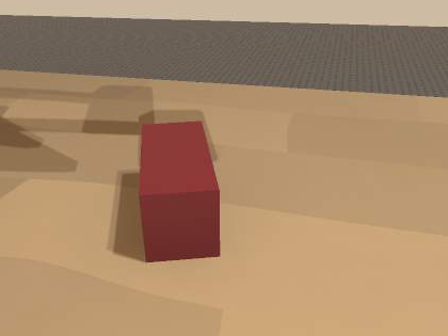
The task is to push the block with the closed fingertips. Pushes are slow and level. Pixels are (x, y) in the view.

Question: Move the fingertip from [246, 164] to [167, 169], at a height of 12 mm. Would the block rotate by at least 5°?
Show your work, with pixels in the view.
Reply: In the view, it goes mostly left.
The center of mass is at [177, 183].
The push's line passes above the center of mass.
Pushing left, above the center of mass, turns it counterclockwise.
Answer: Yes.
